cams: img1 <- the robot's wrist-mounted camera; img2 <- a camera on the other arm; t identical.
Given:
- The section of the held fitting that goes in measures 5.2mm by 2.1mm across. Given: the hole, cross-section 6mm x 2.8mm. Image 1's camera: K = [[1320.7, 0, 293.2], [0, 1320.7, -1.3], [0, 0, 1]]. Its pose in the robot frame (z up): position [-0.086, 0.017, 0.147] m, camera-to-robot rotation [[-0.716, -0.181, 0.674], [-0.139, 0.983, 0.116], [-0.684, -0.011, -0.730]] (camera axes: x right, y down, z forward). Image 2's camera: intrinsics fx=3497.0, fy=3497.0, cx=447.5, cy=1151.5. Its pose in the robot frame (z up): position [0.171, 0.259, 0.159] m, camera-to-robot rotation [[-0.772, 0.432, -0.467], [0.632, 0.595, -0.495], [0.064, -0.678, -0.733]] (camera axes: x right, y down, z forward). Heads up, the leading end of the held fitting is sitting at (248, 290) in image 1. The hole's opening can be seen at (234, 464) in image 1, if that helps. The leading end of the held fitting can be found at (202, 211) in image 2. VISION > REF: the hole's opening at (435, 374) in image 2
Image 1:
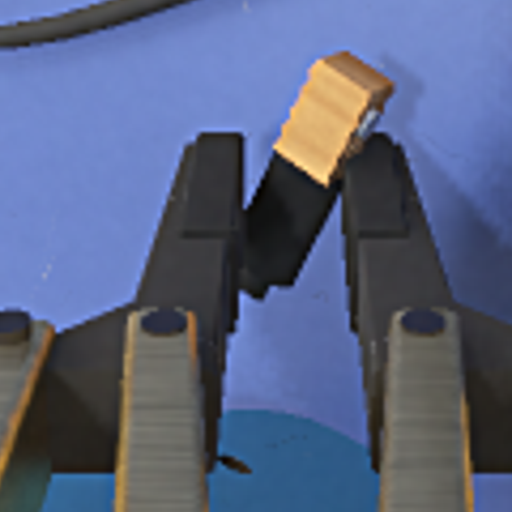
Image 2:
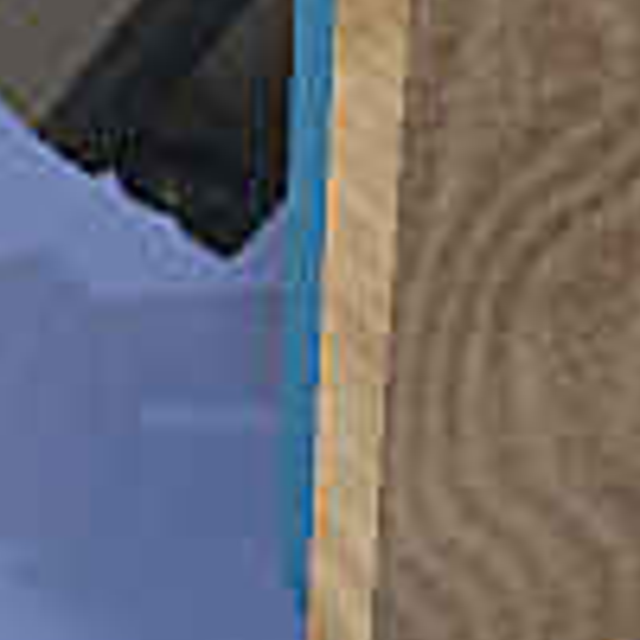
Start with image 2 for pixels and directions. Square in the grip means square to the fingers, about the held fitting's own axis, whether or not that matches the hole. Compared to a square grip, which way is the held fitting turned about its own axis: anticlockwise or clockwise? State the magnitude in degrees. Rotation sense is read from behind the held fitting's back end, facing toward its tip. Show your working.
Across its tip, its midline runs from (170, 207) to (234, 215)
Square in the fingers, that would run from (180, 191) to (224, 231)
So it's rolled about 32° clockwise
So: Clockwise, 32°
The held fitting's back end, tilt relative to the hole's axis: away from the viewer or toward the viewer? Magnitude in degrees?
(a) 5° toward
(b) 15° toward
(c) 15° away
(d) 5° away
c
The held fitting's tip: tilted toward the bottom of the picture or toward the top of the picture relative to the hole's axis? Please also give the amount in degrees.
Down, 15°
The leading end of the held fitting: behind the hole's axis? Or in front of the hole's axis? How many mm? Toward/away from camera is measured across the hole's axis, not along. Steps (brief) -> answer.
Image 2: tip at (202, 211), hole at (435, 374)
Image 1: tip at (248, 290), hole at (234, 464)
Let g be the gap along the axis, d the offset away from image 2's camera, and s the offset downward in image 2
s ≈ 0.9 mm
In image 2 it looks 20.6 mm out along the axis: 0.79 g - 0.62 d = 20.6
In image 1 it looks -1.5 mm across the axis (right is positive): 1.0 d - 0.07 s = -1.5
Solving: g = 24.9 mm, d = -1.4 mm
So: In front, 1.4 mm
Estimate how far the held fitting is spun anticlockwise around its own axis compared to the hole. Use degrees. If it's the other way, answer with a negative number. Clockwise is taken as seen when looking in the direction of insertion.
+16
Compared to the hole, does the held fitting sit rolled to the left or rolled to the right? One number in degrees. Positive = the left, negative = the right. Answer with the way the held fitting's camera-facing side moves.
-16
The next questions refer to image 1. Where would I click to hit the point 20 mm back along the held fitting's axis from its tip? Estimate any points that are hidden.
(305, 175)
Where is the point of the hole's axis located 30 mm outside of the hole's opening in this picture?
(263, 260)
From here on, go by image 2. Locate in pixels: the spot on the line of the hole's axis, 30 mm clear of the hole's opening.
(180, 178)
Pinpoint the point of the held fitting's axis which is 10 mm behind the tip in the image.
(167, 140)
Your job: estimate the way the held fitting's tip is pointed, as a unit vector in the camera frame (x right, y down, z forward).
[0.31, 0.71, -0.64]
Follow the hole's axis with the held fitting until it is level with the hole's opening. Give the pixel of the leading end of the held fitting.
(417, 377)
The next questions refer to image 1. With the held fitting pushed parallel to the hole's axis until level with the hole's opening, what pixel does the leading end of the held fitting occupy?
(224, 460)
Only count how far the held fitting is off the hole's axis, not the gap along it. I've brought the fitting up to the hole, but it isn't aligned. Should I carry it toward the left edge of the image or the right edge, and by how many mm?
The right edge, 1.5 mm
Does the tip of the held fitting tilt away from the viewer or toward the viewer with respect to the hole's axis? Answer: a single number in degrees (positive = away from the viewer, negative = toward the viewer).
+14
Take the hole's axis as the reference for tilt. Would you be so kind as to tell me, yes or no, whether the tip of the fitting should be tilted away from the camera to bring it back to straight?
No
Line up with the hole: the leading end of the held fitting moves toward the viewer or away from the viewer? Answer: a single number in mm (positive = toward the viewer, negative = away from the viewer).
+0.8
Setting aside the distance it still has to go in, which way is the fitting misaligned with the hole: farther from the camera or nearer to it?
Farther
